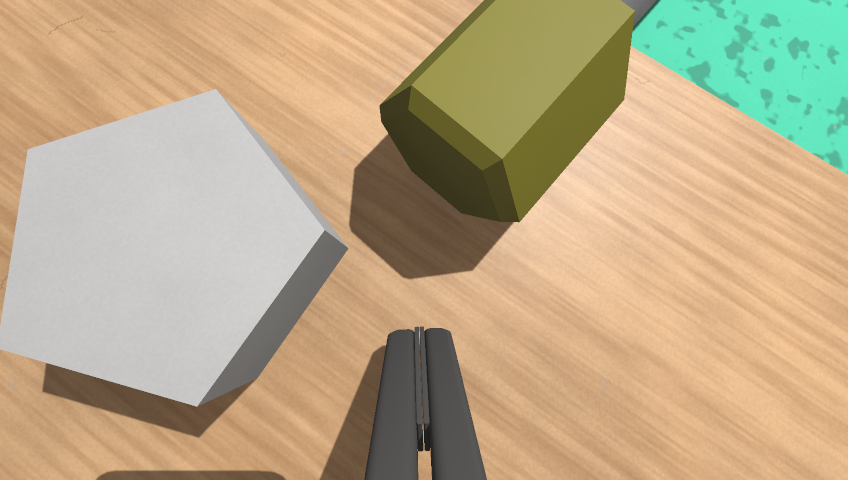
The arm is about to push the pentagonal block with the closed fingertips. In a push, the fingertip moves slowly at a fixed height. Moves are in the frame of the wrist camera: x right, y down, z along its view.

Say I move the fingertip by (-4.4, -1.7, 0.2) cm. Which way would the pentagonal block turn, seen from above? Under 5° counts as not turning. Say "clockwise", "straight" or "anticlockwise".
straight

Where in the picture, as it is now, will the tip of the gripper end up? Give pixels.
(251, 272)

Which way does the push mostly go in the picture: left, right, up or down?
left

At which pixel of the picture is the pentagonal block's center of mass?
(193, 247)
